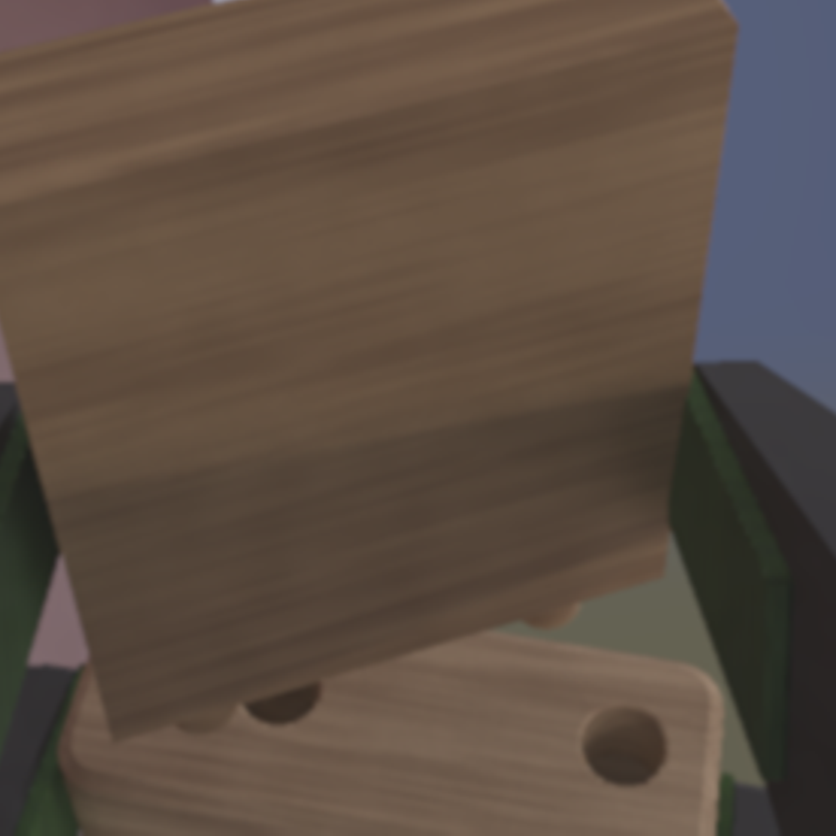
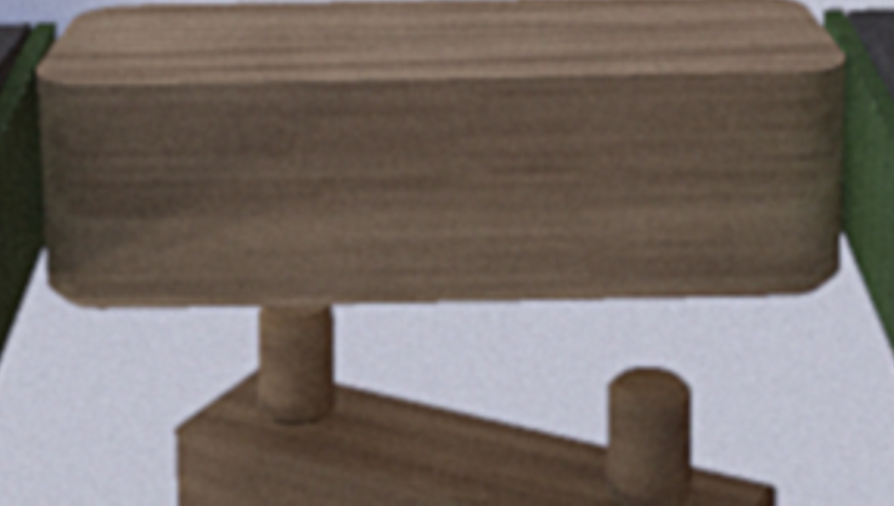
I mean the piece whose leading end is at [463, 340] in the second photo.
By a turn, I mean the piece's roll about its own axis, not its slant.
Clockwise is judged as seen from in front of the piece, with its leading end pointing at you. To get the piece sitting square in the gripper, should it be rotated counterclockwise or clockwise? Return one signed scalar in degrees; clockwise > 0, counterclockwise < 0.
-15.8
